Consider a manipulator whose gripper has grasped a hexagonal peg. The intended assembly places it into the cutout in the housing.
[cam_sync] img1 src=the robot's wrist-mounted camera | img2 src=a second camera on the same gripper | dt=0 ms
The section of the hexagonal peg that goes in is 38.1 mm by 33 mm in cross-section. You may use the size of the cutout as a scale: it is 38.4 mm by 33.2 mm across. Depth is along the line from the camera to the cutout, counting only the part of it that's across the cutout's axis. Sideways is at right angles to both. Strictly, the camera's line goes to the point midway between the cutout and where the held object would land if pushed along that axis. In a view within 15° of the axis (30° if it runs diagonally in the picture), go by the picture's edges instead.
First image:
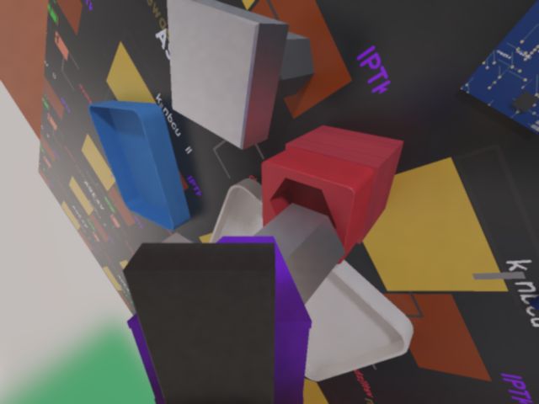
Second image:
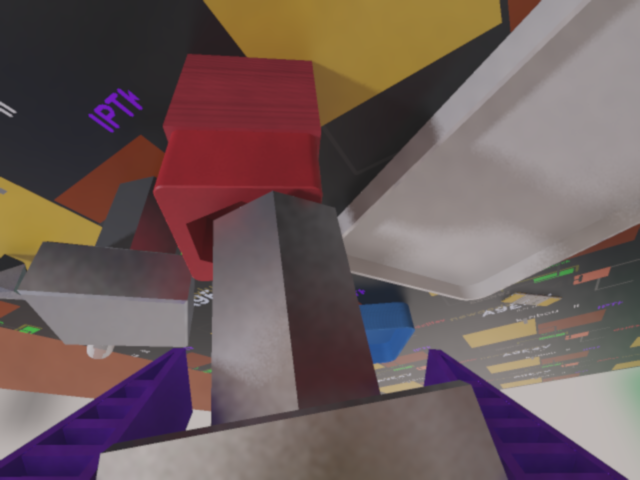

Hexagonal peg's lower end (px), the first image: (309, 236)
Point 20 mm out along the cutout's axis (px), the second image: (244, 300)
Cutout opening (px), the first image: (300, 213)
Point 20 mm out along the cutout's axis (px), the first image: (276, 233)
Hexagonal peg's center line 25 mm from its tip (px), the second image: (287, 313)
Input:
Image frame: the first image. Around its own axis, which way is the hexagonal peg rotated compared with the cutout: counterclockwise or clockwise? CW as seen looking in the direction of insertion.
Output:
Counterclockwise
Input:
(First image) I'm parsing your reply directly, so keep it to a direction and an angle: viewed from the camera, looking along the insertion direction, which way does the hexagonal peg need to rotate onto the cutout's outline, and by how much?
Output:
clockwise 3°
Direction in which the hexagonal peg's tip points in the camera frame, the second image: [-0.17, -0.83, 0.53]
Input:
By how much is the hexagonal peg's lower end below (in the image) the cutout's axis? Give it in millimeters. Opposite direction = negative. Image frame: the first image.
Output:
11.2
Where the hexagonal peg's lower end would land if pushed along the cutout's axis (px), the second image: (278, 228)
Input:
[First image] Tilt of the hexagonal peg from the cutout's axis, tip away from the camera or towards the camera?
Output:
Towards
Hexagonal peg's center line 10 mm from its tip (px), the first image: (298, 248)
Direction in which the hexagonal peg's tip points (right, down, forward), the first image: [0.64, -0.49, 0.60]
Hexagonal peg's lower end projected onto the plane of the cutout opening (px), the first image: (312, 234)
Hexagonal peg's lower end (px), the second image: (278, 233)
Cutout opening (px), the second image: (248, 242)
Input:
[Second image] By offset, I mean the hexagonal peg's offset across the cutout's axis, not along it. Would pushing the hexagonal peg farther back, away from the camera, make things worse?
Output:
No
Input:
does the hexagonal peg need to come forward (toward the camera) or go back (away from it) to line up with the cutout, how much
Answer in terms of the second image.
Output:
back, 8.0 mm
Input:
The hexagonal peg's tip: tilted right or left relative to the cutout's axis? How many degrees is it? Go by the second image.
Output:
6° left
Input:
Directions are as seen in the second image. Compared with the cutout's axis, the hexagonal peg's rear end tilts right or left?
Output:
Right
